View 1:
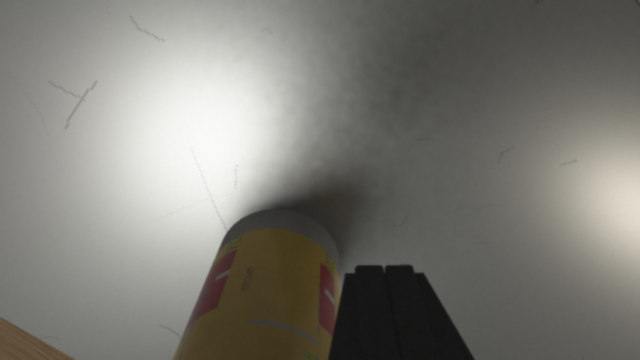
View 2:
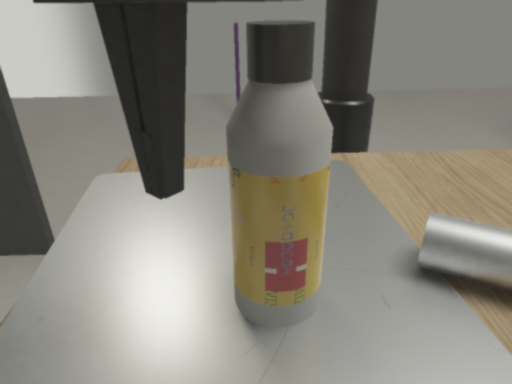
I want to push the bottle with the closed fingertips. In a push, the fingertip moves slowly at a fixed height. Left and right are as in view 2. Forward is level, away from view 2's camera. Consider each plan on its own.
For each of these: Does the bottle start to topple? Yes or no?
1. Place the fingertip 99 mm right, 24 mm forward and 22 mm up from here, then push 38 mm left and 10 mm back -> Yes
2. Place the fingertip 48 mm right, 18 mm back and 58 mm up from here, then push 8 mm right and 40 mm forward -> Yes
